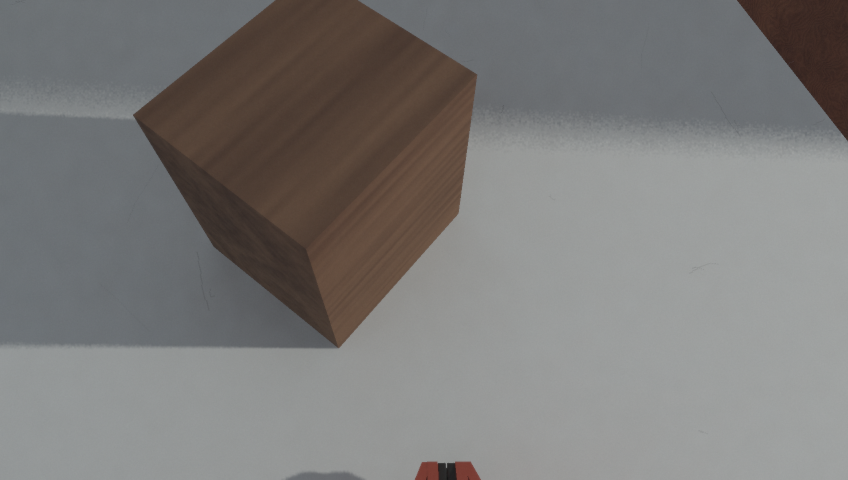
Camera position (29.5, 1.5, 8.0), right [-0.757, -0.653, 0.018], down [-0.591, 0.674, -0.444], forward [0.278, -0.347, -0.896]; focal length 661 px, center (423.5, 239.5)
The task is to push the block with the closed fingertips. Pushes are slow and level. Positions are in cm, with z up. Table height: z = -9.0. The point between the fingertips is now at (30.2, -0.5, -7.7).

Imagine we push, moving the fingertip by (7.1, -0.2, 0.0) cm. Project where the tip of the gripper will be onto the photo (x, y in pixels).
(238, 276)

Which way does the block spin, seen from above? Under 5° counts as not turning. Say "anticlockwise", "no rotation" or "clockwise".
no rotation

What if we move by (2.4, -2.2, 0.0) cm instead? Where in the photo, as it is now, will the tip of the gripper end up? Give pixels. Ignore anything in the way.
(428, 335)
